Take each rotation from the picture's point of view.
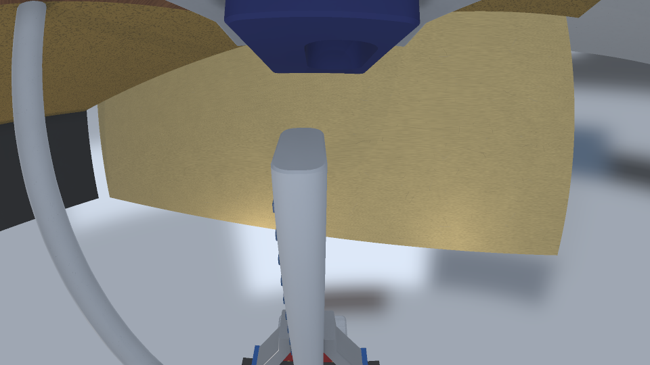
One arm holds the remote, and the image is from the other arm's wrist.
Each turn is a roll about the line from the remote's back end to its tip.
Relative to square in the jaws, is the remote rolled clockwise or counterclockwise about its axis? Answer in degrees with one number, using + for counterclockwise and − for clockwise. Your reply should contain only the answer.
2
